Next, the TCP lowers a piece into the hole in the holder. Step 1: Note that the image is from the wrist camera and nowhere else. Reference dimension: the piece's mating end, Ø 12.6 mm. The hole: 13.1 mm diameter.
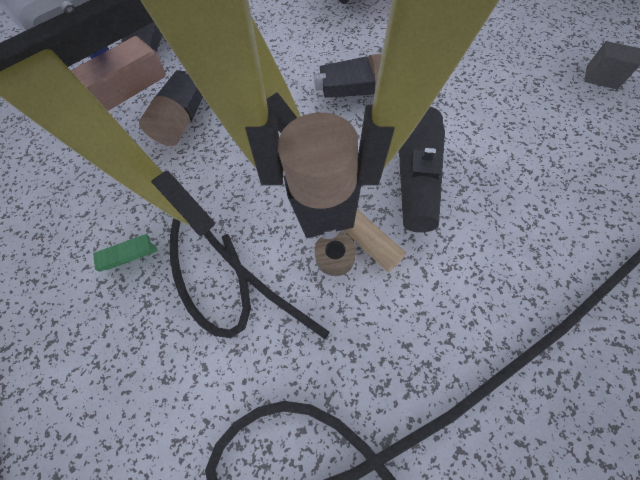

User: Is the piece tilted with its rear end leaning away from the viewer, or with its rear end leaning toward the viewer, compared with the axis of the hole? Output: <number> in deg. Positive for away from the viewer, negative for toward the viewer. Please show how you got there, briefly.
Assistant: Lower end at (328, 229)
50 mm back along its center line: (321, 175)
If it were straight, that would be at (326, 175)
The difference has a component of 0.3 px away from the viewer
At about 1.93 px/mm, that's 0.3 / 1.93 = 0.2 mm
Its rear end leans asin(0.2 / 50) = 0° that way
So: 0
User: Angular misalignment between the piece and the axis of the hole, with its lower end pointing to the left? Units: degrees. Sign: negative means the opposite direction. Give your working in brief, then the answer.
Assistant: Lower end at (328, 229)
50 mm back along its center line: (321, 175)
If it were straight, that would be at (326, 175)
The difference has a component of 5.0 px to the left
At about 2.36 px/mm, that's 5.0 / 2.36 = 2.1 mm
Its rear end leans asin(2.1 / 50) = 2° that way, so its lower end points to the right
So: -2
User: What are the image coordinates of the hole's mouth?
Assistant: (335, 249)
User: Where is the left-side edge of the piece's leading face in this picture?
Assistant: (318, 230)
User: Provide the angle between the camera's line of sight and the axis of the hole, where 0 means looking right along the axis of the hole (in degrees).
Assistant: 24°
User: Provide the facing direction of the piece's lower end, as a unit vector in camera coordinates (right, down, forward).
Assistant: [0.08, 0.43, 0.90]
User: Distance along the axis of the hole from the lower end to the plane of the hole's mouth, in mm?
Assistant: 26.5 mm
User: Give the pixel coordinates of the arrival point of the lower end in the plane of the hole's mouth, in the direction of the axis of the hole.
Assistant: (329, 248)
